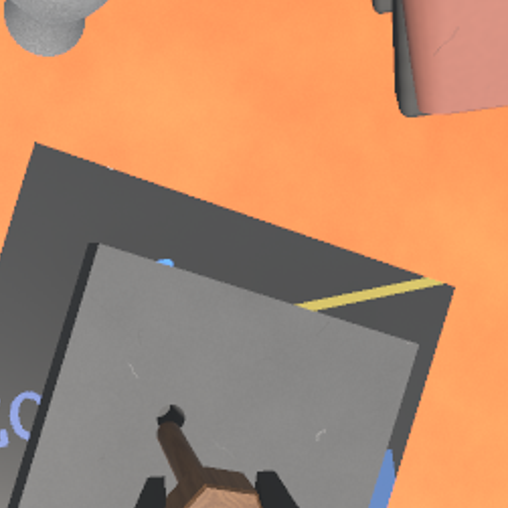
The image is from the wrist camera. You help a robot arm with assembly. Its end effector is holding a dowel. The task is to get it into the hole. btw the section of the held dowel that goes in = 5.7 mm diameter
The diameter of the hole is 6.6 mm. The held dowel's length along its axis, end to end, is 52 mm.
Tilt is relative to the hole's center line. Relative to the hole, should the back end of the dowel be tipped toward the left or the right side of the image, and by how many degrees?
Toward the right side, 3 degrees

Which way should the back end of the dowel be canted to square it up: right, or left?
It should be canted right.

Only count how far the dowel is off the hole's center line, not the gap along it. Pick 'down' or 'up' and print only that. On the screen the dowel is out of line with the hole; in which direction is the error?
down

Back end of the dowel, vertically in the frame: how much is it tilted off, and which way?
2°, down

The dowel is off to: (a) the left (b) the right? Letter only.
a
